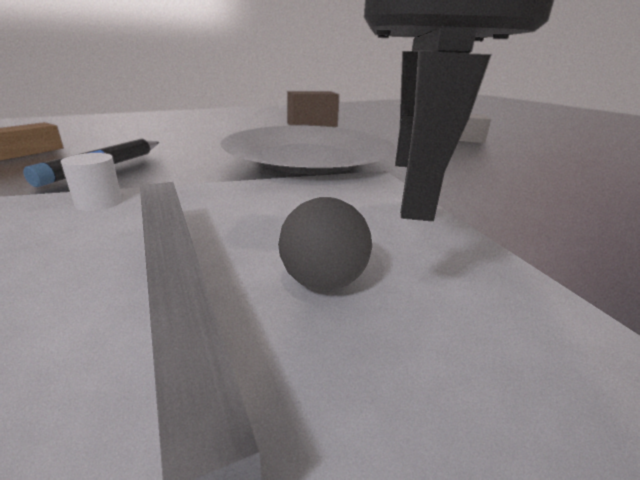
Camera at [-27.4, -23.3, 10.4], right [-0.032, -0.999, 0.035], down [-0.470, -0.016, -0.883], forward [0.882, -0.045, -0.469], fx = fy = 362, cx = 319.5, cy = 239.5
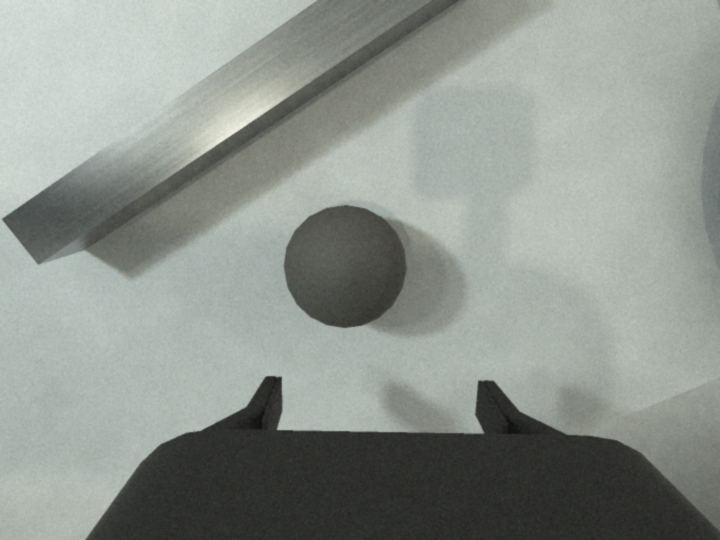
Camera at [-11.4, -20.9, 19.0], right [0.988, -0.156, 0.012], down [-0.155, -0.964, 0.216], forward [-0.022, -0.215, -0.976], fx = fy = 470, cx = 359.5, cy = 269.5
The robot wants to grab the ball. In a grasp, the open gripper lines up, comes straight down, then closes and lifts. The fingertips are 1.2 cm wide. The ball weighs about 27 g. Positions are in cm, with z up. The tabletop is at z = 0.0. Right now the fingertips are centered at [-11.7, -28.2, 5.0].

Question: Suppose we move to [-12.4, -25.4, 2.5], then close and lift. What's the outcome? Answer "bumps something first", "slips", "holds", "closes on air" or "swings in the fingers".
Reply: holds

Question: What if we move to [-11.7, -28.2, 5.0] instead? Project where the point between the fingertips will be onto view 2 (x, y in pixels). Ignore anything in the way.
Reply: [380, 395]

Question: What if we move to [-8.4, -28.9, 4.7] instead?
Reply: [482, 396]

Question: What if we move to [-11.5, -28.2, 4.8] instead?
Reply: [386, 392]

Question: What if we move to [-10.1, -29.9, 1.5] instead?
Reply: [422, 388]

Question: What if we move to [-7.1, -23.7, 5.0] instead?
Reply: [509, 238]

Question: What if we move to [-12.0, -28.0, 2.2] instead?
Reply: [367, 358]
